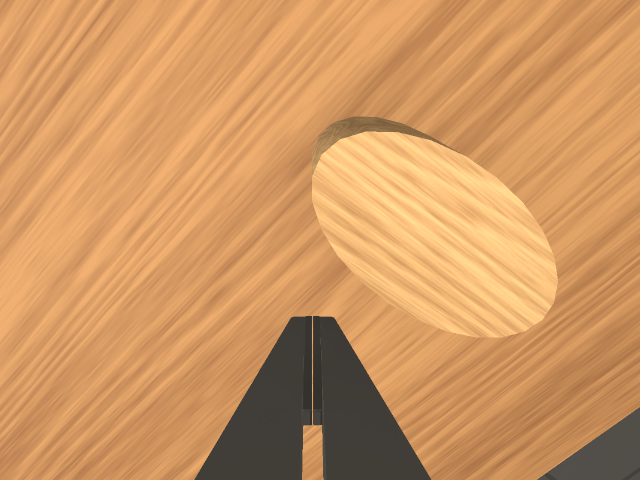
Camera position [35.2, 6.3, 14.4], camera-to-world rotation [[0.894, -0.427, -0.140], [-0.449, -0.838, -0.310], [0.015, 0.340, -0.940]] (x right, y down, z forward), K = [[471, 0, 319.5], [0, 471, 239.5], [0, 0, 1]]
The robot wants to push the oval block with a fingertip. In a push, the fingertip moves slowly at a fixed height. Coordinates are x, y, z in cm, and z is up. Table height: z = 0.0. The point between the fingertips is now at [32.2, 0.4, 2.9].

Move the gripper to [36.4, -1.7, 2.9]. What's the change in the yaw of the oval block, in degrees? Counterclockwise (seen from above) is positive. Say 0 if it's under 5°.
8

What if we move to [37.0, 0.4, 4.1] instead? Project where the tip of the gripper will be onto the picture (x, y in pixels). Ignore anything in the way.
[489, 267]

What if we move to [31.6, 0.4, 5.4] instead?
[288, 388]

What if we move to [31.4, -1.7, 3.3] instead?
[319, 398]

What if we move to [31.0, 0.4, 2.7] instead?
[274, 336]

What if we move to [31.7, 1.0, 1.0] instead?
[288, 284]
